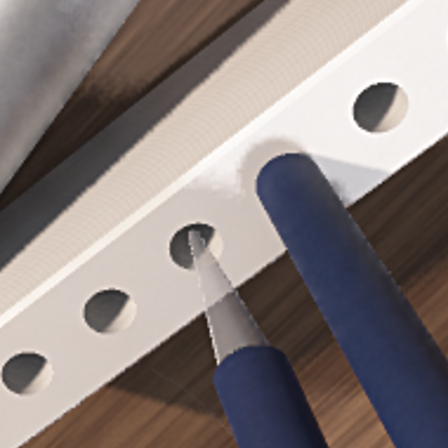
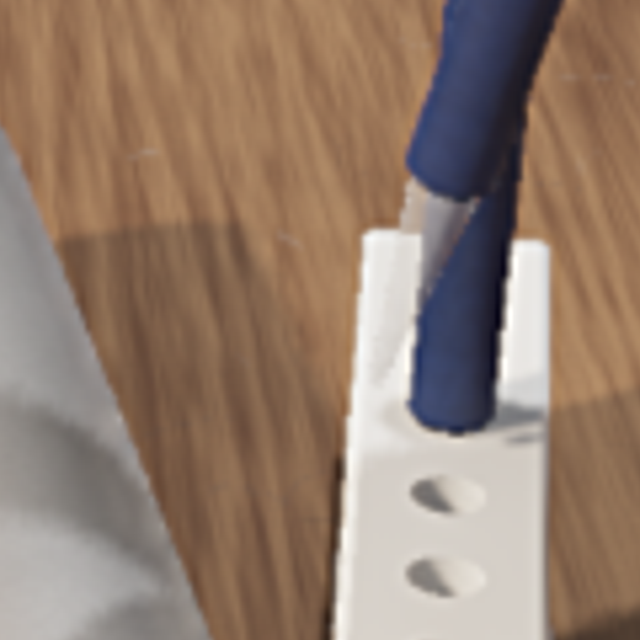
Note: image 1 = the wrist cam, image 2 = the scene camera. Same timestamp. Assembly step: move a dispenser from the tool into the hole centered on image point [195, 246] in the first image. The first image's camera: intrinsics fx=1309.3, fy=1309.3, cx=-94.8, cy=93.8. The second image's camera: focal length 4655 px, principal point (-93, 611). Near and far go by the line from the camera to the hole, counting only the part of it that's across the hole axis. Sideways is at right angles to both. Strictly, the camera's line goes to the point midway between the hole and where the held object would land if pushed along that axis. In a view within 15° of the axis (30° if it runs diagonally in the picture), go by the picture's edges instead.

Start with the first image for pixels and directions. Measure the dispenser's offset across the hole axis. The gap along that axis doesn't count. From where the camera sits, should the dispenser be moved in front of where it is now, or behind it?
behind
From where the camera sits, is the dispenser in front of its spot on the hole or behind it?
in front
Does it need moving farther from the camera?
Yes.
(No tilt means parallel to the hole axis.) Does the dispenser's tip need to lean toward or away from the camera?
It needs to lean away from the camera.
